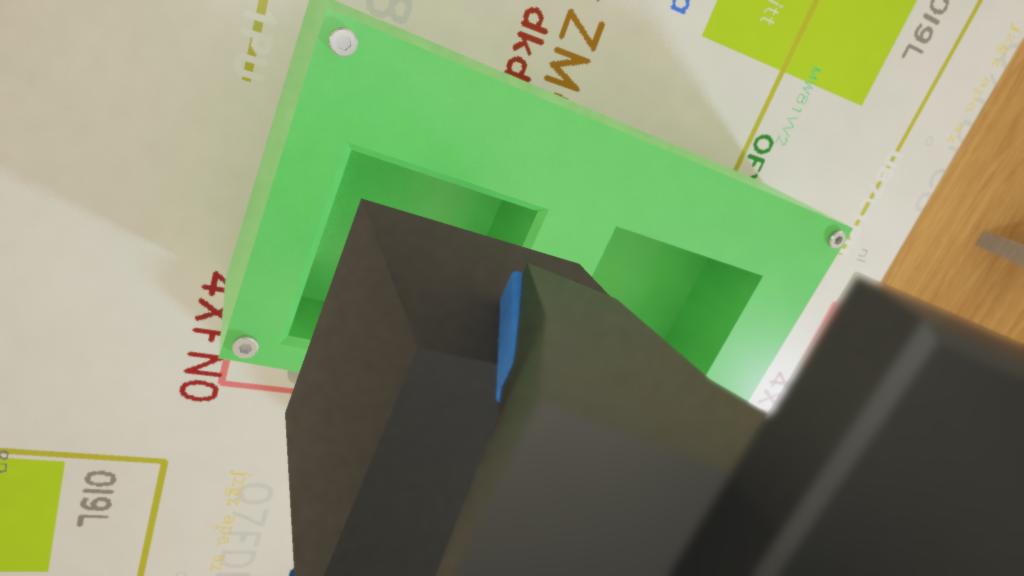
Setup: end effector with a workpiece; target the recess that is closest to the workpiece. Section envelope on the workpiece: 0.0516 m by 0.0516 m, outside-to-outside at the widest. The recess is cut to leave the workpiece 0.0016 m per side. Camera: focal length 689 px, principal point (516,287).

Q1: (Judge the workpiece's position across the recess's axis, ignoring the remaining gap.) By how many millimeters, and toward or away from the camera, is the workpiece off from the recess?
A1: 5.6 mm toward the camera.
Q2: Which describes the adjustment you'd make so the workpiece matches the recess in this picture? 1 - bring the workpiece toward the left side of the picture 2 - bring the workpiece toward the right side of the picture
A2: 2
